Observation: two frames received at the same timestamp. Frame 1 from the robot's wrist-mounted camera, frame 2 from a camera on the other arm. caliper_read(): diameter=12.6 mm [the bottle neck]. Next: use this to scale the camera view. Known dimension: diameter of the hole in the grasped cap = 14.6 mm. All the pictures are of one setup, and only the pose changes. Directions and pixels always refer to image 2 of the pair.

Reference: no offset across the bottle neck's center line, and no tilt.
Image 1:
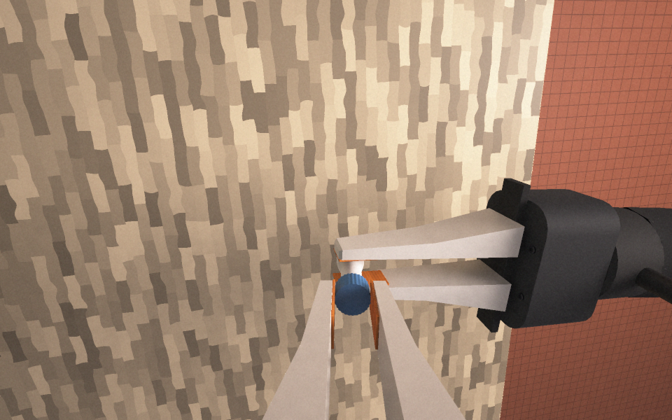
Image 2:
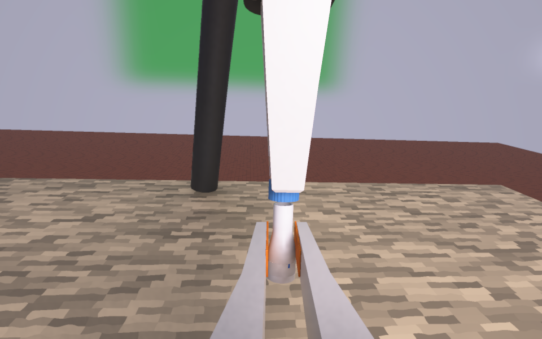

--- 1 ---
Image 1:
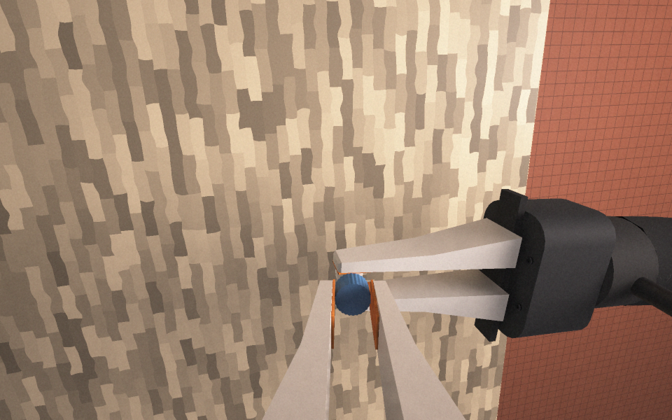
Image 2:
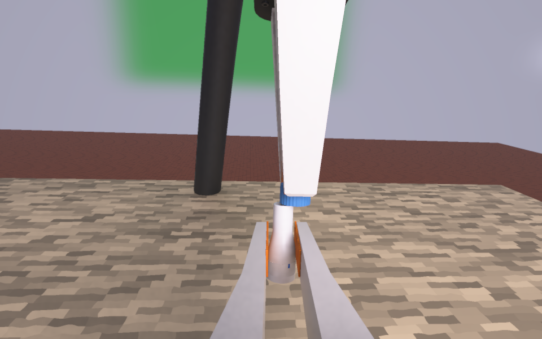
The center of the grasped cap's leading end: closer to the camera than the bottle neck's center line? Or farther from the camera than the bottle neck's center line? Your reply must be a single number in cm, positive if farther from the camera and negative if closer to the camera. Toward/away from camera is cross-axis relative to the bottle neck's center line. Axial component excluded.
0.08
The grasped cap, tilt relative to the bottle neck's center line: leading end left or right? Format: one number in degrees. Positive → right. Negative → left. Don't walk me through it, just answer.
0
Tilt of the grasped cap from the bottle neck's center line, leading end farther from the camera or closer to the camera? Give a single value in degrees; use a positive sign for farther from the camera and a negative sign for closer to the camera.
2
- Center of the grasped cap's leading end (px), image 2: [294, 202]

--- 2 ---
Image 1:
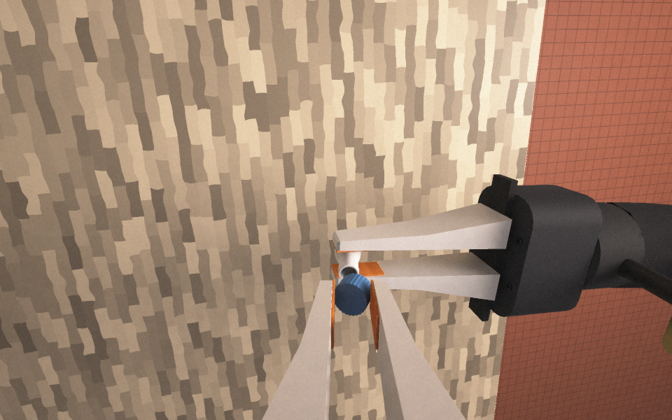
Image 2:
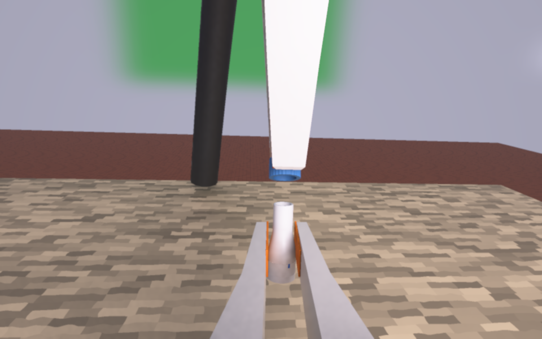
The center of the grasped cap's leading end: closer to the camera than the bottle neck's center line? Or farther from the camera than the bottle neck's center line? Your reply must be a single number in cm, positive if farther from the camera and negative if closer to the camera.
-0.40
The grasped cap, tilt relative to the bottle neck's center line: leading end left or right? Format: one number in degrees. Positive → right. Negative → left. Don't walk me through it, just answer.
2
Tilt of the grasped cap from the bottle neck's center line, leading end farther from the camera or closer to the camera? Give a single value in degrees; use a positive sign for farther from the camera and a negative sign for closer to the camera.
-21
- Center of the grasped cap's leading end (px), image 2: [284, 178]

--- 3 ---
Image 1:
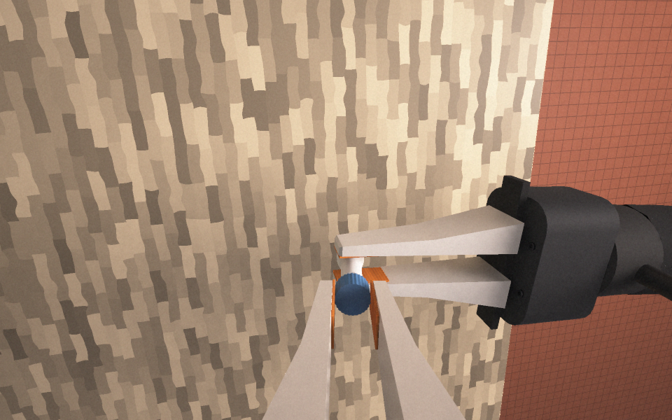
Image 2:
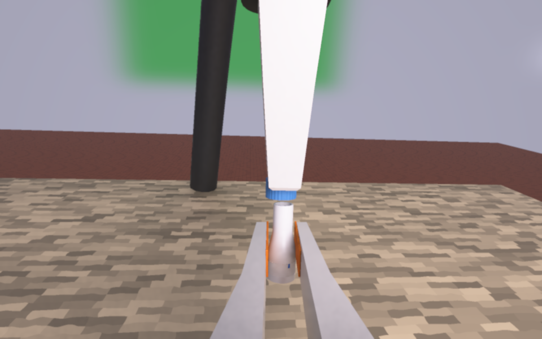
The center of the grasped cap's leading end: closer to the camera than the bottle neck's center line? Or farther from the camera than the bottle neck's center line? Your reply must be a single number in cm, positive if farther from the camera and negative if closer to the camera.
-0.01
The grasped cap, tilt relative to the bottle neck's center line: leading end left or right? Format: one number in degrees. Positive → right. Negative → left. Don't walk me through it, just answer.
0
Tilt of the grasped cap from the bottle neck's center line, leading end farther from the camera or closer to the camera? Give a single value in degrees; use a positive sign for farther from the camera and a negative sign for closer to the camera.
0
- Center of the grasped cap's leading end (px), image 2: [280, 197]
